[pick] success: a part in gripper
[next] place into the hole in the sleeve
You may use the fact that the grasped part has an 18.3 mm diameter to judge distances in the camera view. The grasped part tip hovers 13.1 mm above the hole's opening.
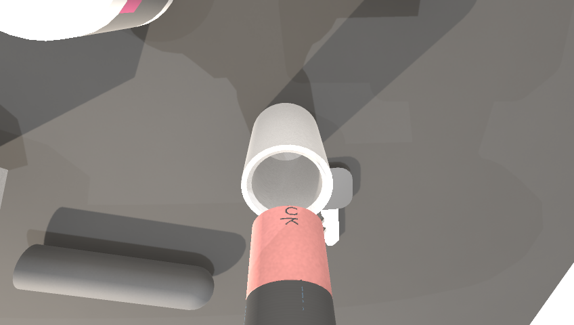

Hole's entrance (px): (287, 186)
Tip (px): (287, 228)
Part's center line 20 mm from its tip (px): (289, 304)
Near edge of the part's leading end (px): (286, 204)
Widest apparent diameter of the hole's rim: 72 px
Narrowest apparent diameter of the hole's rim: 61 px
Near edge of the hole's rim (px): (286, 154)
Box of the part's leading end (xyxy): [252, 204, 322, 249]
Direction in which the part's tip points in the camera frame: [-0.02, -0.64, 0.77]
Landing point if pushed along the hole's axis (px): (286, 200)

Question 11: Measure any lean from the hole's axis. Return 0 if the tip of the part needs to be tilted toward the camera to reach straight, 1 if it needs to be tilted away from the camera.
1

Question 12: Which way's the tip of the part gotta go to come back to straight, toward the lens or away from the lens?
Away

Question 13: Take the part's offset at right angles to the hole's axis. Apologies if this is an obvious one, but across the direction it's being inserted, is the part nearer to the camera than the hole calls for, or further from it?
further

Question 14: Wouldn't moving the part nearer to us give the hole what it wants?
Yes

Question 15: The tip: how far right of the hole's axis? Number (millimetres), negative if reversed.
-0.2
